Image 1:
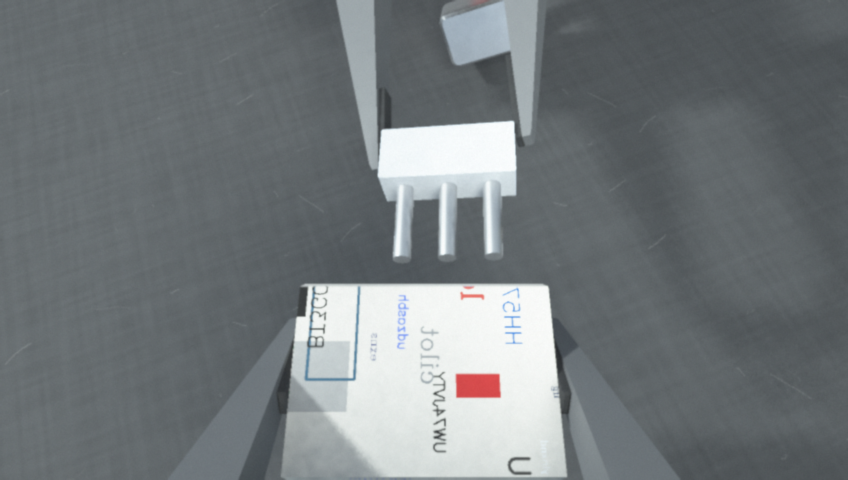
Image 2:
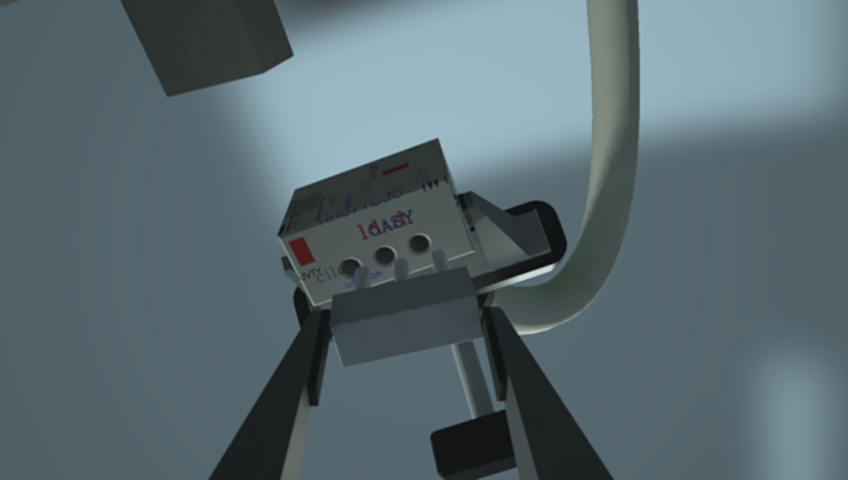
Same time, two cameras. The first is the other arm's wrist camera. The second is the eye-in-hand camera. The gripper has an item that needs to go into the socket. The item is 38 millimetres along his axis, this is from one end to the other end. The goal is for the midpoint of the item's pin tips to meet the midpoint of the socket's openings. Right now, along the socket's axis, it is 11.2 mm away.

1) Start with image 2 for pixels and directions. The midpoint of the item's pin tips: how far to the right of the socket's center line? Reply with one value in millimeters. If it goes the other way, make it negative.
5
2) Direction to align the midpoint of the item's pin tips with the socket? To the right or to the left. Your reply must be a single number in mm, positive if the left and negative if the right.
5
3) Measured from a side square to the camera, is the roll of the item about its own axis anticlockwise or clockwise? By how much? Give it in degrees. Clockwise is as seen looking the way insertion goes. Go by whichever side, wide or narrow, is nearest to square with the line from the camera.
7 degrees anticlockwise
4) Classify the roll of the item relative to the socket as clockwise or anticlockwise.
Clockwise
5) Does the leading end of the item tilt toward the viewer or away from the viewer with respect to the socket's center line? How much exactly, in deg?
1 degree away
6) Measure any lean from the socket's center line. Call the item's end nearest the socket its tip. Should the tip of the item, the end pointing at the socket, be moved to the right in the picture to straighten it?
Yes
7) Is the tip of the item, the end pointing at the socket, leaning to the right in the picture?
No
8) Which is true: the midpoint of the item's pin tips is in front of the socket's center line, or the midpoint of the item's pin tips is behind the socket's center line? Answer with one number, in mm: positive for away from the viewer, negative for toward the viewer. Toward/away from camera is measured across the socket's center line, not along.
-3
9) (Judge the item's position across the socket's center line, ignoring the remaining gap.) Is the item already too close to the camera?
Yes
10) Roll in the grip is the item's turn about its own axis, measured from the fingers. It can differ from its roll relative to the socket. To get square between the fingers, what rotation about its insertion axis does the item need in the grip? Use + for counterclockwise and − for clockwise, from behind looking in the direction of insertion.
-11°
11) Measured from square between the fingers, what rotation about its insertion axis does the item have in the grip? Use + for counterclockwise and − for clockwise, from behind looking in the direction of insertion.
11°
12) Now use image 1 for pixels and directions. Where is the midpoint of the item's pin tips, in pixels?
(447, 257)
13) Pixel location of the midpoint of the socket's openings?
(425, 297)
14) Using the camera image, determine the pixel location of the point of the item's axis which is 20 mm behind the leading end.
(448, 192)
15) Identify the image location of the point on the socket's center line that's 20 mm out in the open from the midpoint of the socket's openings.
(425, 226)
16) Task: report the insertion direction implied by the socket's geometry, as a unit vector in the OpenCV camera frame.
[0.00, 0.89, -0.45]
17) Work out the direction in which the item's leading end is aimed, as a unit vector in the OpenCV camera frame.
[-0.03, 0.89, -0.46]
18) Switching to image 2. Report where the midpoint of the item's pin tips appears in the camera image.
(400, 264)
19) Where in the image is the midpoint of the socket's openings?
(384, 256)
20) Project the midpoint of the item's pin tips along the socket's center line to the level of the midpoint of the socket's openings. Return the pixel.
(399, 248)
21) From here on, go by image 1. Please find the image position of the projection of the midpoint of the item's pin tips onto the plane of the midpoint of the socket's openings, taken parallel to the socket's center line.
(448, 298)
